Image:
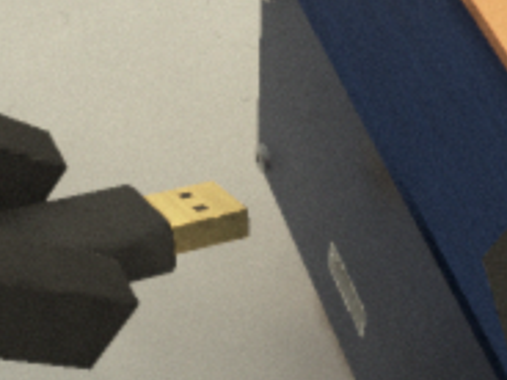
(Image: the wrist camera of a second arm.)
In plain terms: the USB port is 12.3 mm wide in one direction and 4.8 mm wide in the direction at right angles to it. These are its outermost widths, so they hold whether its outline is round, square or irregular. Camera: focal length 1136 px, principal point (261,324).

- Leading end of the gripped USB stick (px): (231,208)
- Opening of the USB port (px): (346,288)
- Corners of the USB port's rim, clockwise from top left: (332,244), (364,313), (361,334), (330,265)
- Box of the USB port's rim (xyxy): [330, 244, 364, 334]
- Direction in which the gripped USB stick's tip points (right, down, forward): [0.90, -0.25, 0.36]
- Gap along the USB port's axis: 11.3 mm
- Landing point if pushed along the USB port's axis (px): (306,190)

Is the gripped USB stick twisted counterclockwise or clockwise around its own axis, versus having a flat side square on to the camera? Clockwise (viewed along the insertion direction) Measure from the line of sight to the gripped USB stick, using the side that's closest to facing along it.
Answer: Clockwise

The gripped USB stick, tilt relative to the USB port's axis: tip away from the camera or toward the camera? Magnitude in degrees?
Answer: Away, 9.8 degrees

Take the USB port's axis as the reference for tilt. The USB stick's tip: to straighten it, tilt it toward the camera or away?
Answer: Toward, by 9.8°.

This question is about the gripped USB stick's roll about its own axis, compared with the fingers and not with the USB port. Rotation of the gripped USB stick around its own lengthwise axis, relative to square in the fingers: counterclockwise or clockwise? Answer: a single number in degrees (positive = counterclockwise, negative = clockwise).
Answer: +20.0

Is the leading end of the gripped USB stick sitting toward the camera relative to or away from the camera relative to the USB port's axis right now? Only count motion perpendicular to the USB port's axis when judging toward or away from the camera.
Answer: Away

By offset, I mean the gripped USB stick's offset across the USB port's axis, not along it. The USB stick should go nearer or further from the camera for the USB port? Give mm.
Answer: Nearer, 8.2 mm.

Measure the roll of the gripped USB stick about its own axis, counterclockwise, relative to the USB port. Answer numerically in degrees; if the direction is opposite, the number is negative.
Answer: +25.7
